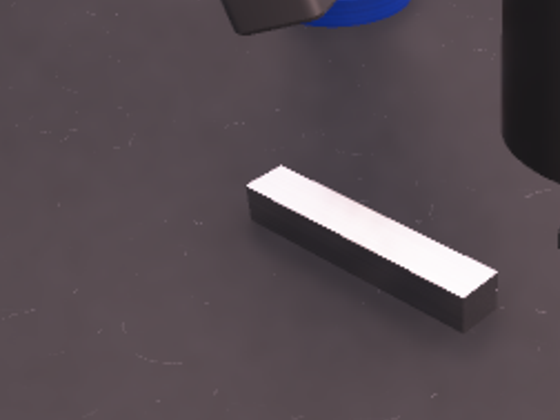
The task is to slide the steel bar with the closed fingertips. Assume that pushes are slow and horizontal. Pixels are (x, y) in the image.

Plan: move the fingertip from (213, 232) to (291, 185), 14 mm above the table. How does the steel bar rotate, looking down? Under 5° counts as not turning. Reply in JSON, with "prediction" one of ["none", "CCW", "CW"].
{"prediction": "CW"}
